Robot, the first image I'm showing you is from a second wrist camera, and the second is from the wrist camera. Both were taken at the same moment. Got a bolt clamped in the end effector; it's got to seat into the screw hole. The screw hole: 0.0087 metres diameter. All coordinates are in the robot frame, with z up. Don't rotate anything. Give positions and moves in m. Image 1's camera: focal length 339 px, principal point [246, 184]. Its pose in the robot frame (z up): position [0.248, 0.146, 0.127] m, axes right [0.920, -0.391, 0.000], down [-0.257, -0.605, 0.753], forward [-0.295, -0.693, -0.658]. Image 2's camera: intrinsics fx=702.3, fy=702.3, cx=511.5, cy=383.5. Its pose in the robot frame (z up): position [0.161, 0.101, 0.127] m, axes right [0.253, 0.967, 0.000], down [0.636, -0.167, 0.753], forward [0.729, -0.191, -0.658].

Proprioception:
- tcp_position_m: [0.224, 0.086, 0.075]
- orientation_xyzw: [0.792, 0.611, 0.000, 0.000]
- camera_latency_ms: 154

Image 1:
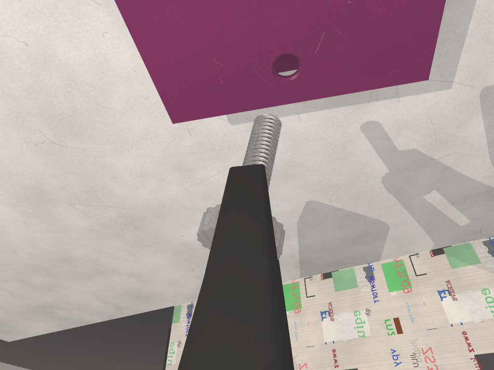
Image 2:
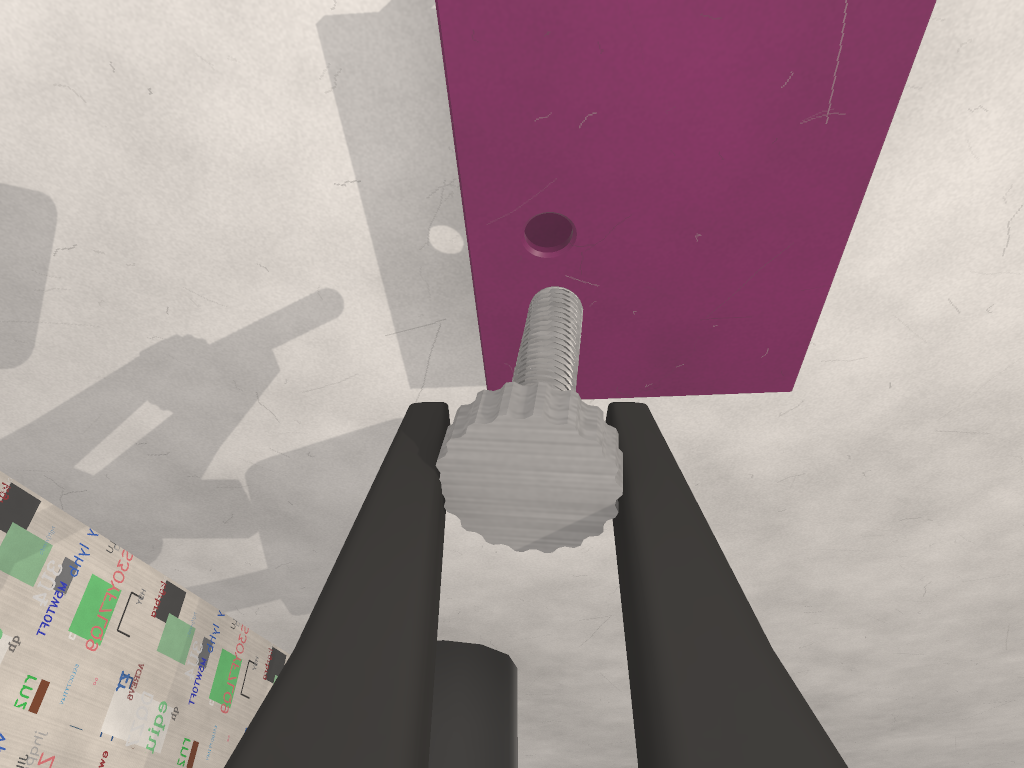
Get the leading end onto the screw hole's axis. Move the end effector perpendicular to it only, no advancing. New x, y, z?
[0.231, 0.084, 0.075]
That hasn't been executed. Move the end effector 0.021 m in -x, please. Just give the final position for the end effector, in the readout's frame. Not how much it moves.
[0.203, 0.086, 0.075]
